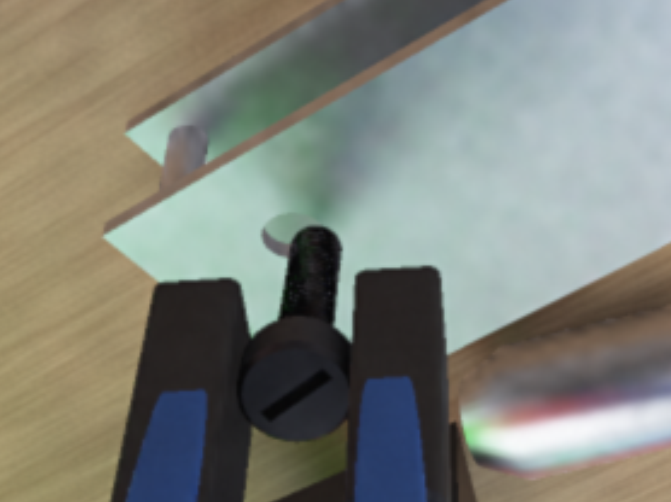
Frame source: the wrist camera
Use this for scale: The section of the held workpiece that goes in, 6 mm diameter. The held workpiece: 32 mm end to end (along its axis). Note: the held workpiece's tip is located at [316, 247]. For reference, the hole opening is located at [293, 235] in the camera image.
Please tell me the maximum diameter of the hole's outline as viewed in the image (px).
64 px
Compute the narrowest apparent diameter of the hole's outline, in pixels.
45 px
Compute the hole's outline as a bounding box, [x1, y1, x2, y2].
[261, 212, 325, 258]
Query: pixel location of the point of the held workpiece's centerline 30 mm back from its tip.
[297, 385]
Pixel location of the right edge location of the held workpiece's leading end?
[341, 249]
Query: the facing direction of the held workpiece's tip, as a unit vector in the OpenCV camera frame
[-0.09, -0.40, 0.91]
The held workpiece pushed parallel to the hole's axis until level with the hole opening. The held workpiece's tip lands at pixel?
[317, 225]
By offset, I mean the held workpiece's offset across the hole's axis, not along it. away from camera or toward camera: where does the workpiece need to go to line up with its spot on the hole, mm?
away from camera, 2 mm
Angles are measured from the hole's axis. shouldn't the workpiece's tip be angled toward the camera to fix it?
yes
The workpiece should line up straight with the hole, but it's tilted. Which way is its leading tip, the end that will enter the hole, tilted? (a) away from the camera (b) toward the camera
a
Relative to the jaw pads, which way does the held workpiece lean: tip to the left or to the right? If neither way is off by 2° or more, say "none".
none
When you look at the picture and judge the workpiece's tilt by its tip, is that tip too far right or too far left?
The tip is too far right.
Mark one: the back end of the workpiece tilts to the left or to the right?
left
